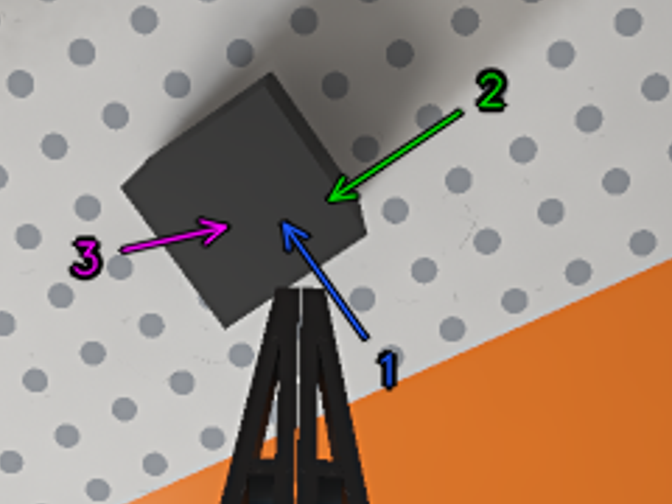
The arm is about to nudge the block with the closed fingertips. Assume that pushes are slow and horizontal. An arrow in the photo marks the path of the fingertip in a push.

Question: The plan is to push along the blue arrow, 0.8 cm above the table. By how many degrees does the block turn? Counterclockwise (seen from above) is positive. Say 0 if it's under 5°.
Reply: 0
